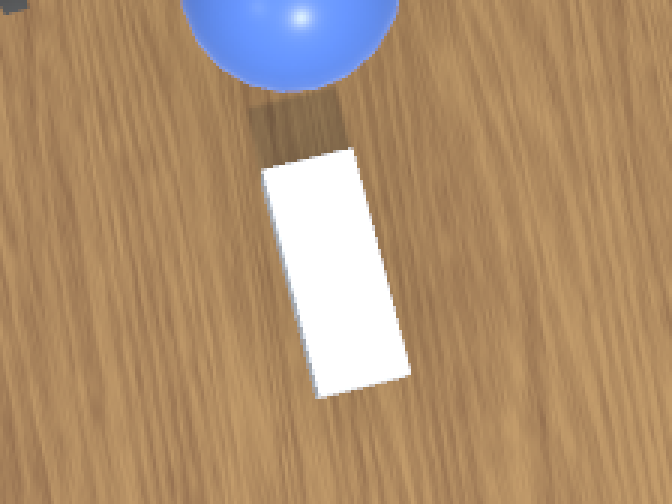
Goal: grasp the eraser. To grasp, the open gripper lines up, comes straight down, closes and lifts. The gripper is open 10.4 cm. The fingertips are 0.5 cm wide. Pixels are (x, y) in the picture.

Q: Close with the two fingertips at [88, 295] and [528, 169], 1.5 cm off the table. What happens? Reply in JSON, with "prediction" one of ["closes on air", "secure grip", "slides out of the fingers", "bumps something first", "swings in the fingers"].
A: {"prediction": "closes on air"}
